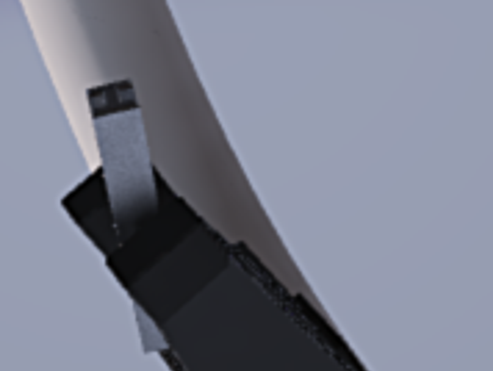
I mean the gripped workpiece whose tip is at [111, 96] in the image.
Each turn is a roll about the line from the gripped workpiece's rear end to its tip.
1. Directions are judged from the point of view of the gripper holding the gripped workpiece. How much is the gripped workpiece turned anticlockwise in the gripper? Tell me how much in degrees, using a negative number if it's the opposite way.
18
